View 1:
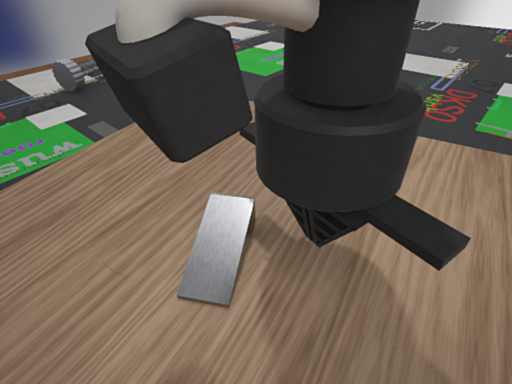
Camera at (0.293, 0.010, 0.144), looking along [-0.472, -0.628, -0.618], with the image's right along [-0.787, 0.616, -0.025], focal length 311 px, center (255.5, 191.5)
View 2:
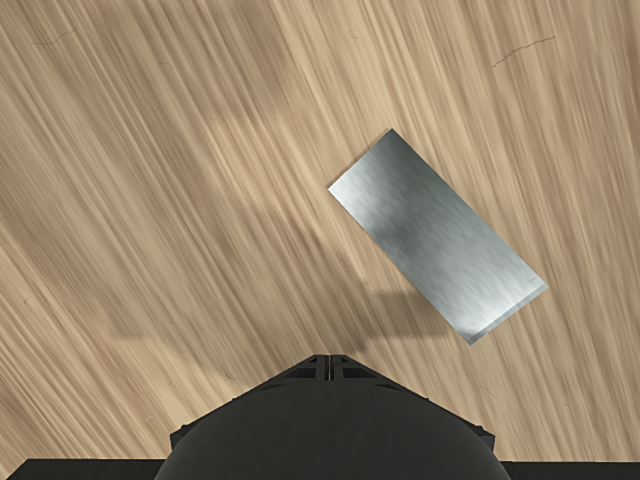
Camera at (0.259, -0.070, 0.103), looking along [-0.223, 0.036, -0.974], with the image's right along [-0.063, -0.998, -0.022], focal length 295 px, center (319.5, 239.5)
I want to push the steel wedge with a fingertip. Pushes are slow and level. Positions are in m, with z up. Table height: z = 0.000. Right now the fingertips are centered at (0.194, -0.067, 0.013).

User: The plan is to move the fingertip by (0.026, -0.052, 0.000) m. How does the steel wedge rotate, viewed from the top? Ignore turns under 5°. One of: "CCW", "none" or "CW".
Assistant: CCW
